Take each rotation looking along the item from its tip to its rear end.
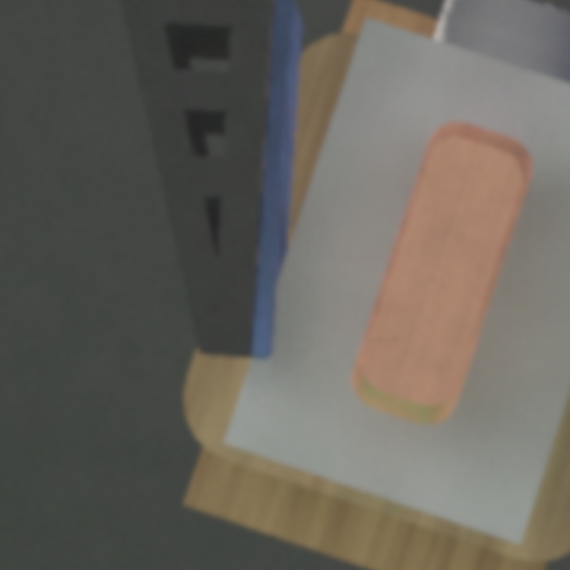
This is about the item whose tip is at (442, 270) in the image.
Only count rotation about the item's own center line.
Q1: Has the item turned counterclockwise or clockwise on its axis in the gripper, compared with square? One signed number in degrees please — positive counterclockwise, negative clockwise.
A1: -15
